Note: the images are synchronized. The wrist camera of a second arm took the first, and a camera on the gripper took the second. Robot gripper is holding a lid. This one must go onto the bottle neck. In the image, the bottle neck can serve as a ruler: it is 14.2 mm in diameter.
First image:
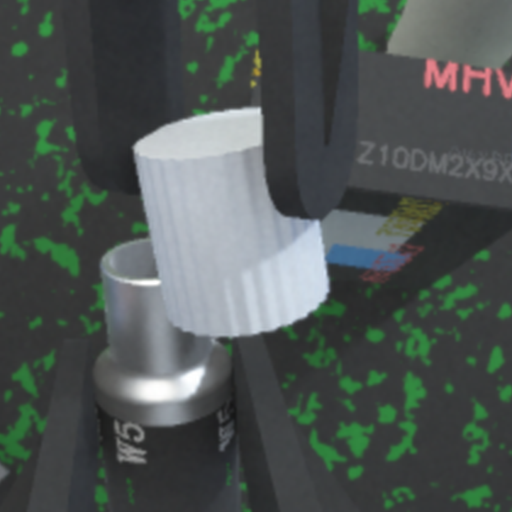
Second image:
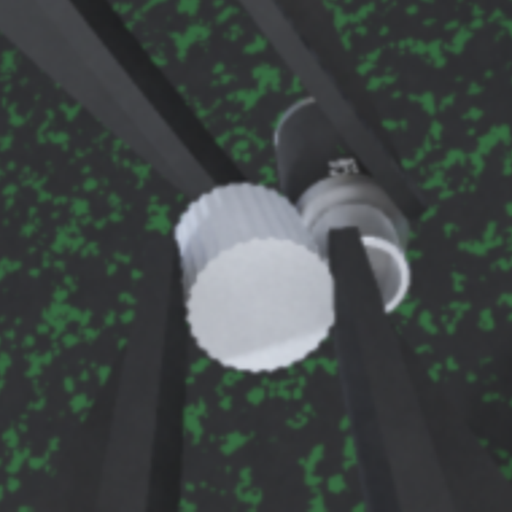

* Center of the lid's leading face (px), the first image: [247, 298]
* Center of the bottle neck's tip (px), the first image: [153, 258]
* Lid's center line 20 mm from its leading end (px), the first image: [218, 137]
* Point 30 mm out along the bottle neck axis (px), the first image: [134, 39]
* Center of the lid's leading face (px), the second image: [239, 244]
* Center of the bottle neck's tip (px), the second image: [363, 280]
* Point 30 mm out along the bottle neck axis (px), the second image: [393, 381]
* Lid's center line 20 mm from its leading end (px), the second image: [262, 304]
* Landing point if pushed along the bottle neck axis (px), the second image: [239, 241]
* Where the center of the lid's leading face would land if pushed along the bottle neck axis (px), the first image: [247, 308]
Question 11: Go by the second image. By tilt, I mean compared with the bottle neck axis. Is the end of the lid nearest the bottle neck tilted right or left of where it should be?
left
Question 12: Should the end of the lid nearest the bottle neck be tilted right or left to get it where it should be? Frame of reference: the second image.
right
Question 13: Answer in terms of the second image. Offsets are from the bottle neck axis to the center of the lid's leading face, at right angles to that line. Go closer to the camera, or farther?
Farther.
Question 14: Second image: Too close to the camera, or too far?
Too close.
